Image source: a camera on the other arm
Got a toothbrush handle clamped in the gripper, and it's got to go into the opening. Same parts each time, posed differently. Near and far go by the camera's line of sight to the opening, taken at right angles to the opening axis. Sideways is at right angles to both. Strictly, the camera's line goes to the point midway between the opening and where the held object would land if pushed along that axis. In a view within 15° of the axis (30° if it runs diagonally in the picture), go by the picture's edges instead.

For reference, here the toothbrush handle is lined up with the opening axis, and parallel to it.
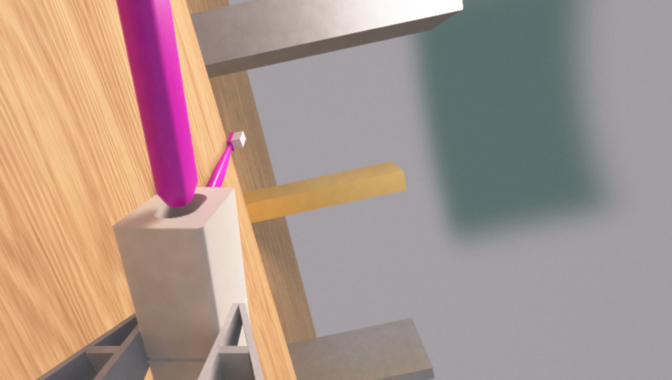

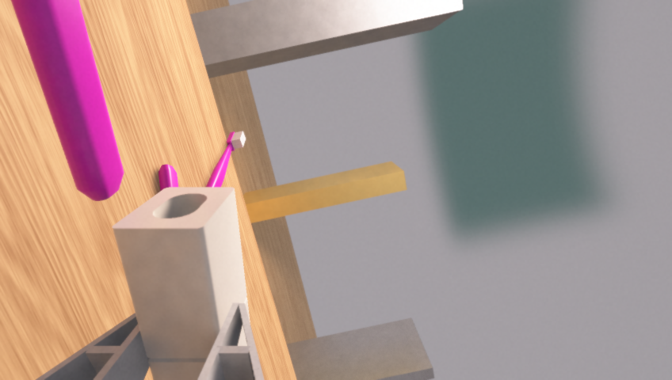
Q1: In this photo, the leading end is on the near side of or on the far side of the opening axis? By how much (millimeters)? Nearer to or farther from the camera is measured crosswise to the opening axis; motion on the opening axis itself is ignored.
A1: far side, 14.3 mm
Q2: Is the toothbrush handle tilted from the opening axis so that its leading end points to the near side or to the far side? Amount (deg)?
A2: far side, 9°
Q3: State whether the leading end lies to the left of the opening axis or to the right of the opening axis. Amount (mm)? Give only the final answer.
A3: left, 15.4 mm
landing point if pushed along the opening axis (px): [107, 198]

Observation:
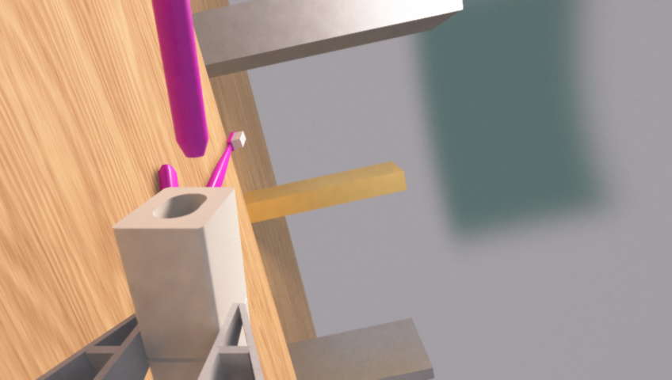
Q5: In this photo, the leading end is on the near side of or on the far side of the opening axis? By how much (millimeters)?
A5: far side, 1.1 mm
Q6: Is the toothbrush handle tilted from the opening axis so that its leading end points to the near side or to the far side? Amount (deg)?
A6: 0°
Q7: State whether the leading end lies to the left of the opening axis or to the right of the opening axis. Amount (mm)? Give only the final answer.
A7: right, 4.8 mm
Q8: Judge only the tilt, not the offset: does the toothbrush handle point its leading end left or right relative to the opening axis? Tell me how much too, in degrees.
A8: 0°
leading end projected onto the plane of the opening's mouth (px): [202, 200]
